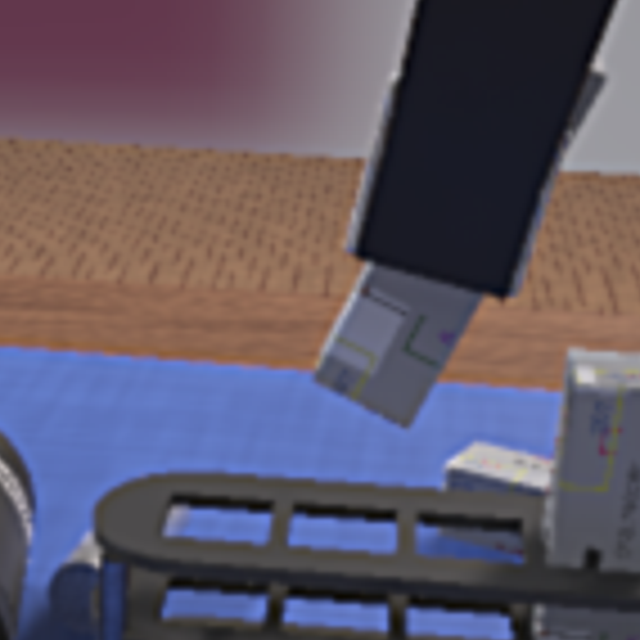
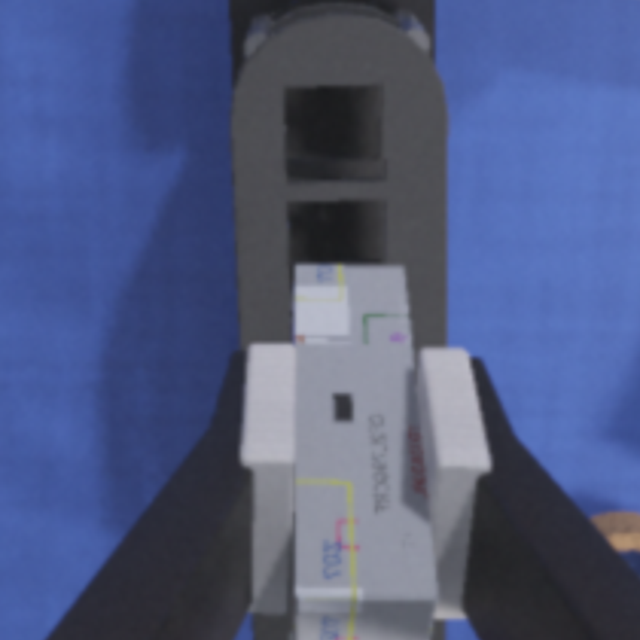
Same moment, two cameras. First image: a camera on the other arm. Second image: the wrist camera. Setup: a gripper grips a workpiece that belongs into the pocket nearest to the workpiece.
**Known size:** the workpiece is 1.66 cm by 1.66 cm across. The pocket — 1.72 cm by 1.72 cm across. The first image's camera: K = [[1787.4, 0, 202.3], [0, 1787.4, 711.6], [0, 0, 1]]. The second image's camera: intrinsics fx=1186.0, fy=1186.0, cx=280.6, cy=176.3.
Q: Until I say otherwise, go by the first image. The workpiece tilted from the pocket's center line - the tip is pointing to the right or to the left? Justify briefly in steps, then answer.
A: Tip at (364, 389)
10 mm back along its center line: (394, 333)
If it were straight, that would be at (369, 326)
The difference has a component of 25.7 px to the right
At about 6.61 px/mm, that's 25.7 / 6.61 = 3.9 mm
Its rear end leans asin(3.9 / 10) = 23° that way, so its tip points to the left
Final answer: Left
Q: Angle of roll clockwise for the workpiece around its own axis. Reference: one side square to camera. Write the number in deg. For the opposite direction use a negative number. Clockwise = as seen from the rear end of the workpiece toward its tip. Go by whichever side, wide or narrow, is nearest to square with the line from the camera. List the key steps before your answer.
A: Across its tip, its midline runs from (319, 366) to (409, 412)
Square to the camera, that would run from (319, 364) to (408, 413)
So it's rolled about 4° anticlockwise
Final answer: -4
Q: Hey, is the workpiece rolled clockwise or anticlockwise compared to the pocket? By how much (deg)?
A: 3° clockwise
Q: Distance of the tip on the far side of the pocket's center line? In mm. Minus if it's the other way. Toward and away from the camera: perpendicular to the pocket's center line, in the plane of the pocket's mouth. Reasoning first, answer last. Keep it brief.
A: The first image: tip at (364, 389), pocket at (343, 526)
The second image: tip at (346, 302), pocket at (336, 247)
Let g be the gap along the axis, d the offset away from the first image's camera, and s the offset to the right in the first image
s ≈ 1.5 mm
In the first image it looks 21.3 mm out along the axis: 0.92 g + 0.4 d = 21.3
In the second image it looks 0.7 mm across the axis (right is positive): 1.0 d - 0.06 s = 0.7
Solving: g = 22.8 mm, d = 0.8 mm
Final answer: +0.8
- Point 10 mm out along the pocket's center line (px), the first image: (348, 468)
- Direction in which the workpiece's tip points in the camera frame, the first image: [-0.42, 0.76, 0.50]
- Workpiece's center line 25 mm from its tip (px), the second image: (352, 427)
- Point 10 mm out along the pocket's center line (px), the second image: (338, 266)
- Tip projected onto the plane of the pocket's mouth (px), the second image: (341, 255)
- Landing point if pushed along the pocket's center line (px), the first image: (353, 525)
